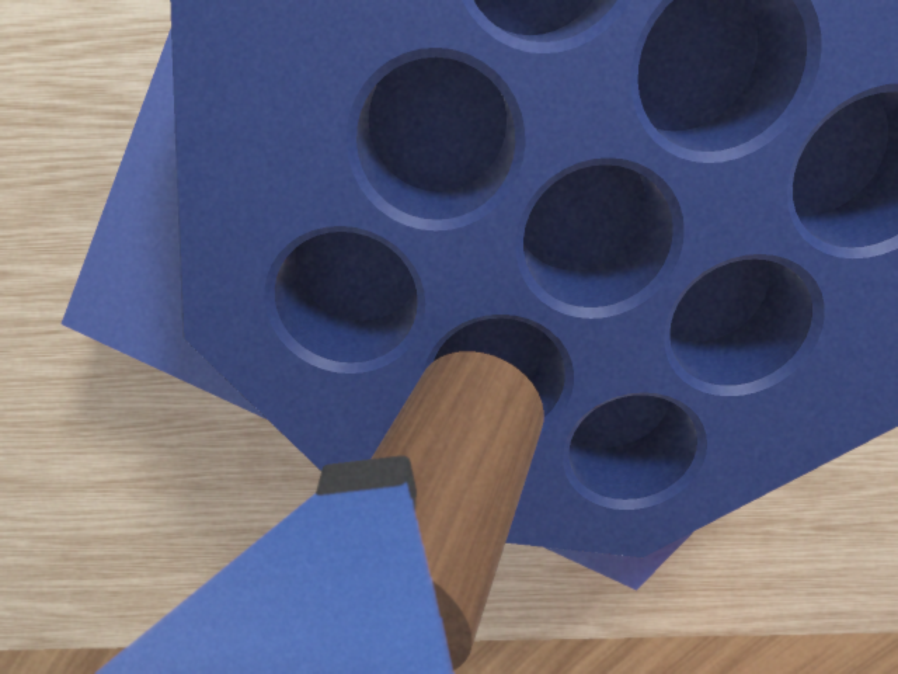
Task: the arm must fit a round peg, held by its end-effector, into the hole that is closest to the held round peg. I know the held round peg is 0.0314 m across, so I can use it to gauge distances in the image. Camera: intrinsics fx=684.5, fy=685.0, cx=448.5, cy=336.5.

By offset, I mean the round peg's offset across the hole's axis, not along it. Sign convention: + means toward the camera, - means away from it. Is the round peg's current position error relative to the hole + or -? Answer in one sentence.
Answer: The error is +.
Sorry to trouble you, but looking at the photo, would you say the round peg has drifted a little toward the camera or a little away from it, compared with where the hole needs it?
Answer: toward
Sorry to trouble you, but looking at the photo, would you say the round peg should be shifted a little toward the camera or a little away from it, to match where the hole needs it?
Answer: away
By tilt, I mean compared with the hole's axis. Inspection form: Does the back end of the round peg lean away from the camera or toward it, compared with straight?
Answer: The back end leans 3° away from the camera.
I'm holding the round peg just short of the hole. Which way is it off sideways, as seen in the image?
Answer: Left.
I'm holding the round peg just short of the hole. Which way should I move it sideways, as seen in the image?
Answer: Right.
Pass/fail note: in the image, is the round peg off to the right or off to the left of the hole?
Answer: Off to the left
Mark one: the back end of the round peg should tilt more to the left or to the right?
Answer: right
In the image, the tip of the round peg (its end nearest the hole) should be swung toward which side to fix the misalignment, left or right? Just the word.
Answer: left
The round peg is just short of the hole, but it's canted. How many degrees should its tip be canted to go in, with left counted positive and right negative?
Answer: +18°
